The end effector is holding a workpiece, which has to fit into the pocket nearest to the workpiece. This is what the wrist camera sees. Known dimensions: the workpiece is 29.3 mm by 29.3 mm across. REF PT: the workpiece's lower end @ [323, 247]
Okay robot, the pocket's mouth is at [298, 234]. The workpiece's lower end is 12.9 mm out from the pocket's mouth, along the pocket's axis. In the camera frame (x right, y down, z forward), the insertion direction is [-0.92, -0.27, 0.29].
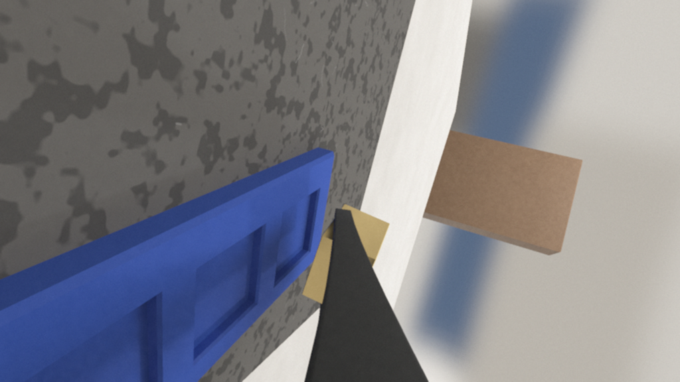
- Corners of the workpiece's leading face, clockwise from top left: [344, 203], [325, 256], [301, 294], [321, 235]
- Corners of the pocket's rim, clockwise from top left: [283, 213], [319, 189], [309, 251], [274, 285]
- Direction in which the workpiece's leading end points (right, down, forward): [-0.91, -0.39, 0.14]
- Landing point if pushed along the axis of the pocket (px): [296, 237]
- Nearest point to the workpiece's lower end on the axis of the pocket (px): [325, 244]

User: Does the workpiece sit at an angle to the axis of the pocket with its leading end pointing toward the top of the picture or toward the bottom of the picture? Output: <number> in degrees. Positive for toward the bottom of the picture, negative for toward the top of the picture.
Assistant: -5.0

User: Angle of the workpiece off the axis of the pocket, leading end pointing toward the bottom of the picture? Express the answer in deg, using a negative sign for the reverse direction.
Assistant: -5.0

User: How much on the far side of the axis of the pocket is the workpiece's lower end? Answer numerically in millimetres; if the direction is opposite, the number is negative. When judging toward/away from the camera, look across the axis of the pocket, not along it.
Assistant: -1

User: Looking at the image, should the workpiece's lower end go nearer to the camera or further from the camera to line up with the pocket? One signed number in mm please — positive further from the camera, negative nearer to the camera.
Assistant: 1

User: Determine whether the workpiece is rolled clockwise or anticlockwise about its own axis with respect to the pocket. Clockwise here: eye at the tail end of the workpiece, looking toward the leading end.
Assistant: Anticlockwise

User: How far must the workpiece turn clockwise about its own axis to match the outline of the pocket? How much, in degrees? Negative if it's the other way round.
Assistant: 3.3

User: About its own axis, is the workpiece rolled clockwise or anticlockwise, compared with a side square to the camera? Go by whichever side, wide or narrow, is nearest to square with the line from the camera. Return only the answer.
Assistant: Anticlockwise

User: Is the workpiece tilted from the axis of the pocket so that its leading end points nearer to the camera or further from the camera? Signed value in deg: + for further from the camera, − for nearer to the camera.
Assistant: -9.8

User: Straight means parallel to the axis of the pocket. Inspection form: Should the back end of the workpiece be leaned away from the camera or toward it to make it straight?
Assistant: The back end should be leaned 9.8° toward the camera.
